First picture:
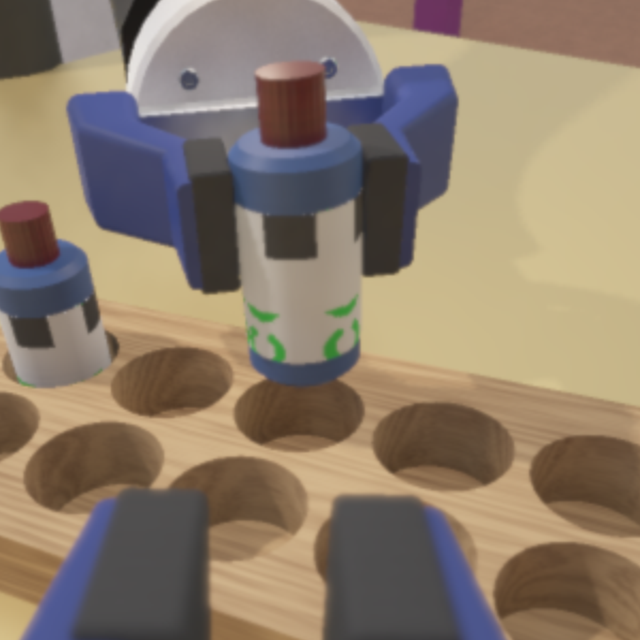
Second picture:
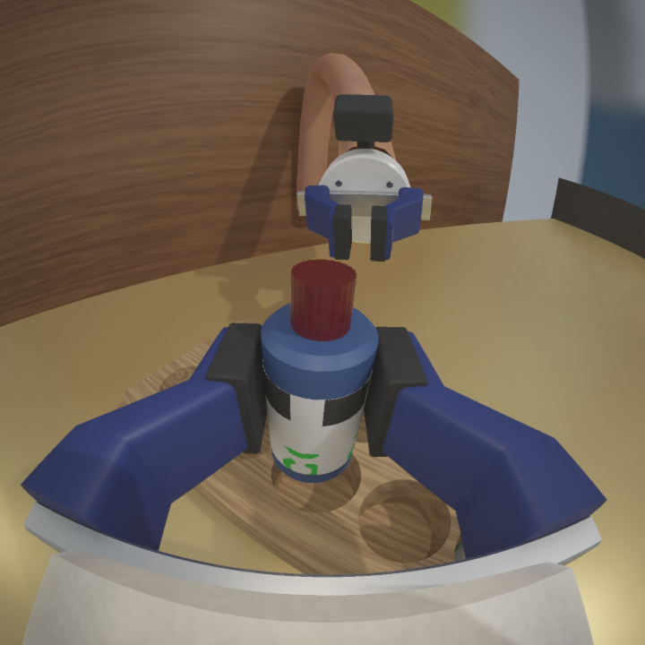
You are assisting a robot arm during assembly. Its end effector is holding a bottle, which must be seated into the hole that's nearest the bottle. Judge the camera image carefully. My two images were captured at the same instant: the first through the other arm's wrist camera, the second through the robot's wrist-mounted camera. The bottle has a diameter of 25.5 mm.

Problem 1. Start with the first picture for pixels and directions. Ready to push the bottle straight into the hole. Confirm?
Yes. It's lined up and straight, so guide it straight in.
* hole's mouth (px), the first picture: [298, 410]
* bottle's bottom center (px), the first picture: [305, 360]
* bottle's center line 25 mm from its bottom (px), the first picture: [299, 259]
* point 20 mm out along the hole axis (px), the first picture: [296, 339]
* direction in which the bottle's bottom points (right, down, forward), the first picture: [0.07, 0.77, 0.63]
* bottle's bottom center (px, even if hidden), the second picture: [311, 451]
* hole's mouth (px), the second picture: [316, 472]
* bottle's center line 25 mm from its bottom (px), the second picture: [315, 401]
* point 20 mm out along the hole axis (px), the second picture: [318, 441]
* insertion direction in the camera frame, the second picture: [-0.03, 0.86, 0.51]
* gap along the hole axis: 14.1 mm
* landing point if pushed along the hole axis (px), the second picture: [311, 472]
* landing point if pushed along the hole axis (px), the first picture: [306, 409]
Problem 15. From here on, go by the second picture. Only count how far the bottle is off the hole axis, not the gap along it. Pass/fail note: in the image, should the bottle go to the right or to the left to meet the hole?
To the right
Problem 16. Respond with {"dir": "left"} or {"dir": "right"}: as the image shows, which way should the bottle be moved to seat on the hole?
{"dir": "right"}
